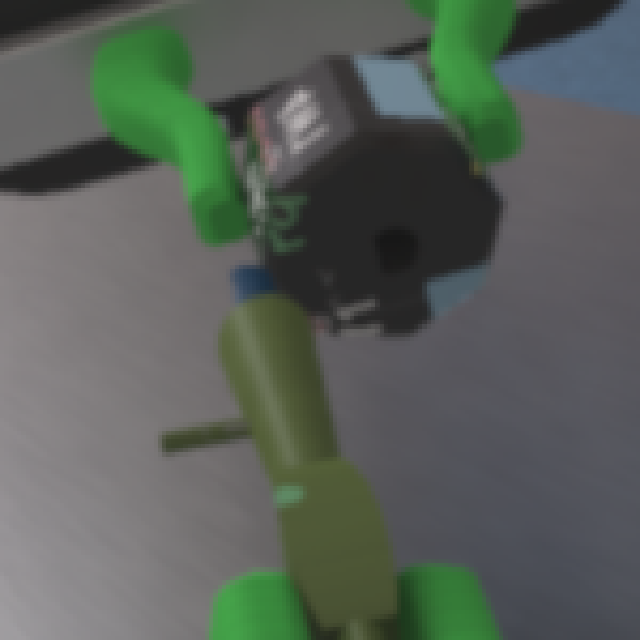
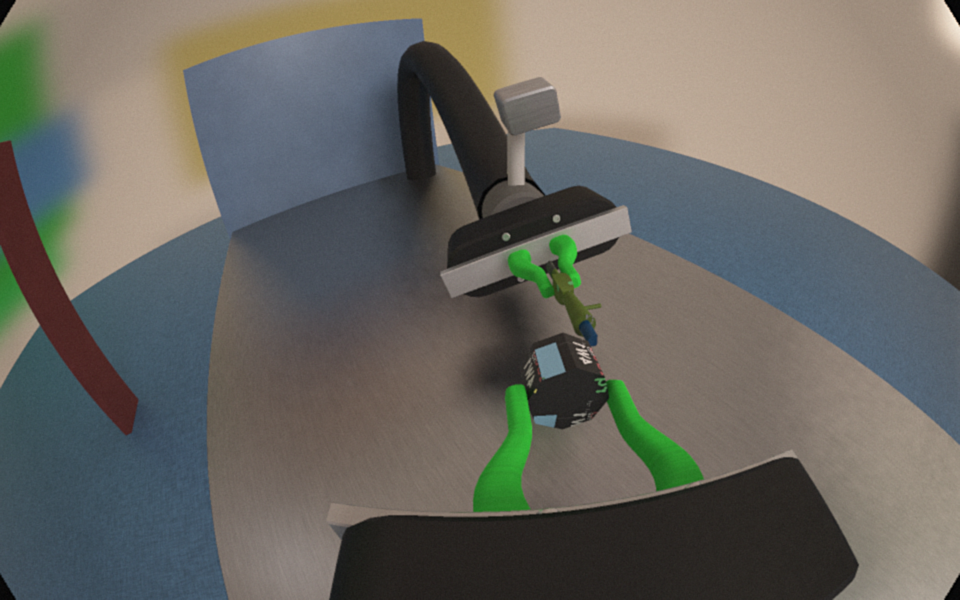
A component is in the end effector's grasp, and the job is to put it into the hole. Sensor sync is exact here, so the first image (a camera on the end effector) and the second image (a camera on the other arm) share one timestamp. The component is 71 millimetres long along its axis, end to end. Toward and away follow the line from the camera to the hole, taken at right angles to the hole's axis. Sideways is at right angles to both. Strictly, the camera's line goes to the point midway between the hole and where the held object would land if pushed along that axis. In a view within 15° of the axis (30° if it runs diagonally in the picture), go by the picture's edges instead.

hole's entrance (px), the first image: (393, 251)
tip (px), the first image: (246, 285)
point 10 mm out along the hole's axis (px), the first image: (412, 301)
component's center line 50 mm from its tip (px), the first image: (348, 612)
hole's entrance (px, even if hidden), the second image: (555, 364)
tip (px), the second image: (593, 341)
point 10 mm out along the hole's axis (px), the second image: (550, 348)
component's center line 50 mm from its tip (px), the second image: (560, 283)
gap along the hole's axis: 6.4 mm
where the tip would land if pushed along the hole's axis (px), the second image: (598, 350)
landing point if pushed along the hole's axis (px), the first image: (239, 253)
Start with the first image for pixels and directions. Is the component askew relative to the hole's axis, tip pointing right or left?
left
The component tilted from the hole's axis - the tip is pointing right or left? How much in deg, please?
left, 3.1 deg
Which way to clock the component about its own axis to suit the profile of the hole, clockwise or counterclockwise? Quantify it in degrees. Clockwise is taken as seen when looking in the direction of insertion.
counterclockwise, 8.2 deg
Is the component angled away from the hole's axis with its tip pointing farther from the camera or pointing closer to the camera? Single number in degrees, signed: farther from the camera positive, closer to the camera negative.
1.1
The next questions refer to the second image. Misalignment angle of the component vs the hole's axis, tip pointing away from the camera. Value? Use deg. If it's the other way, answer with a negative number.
2.4
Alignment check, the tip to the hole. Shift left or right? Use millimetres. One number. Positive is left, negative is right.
17.4
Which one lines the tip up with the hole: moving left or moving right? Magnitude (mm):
left, 17.4 mm
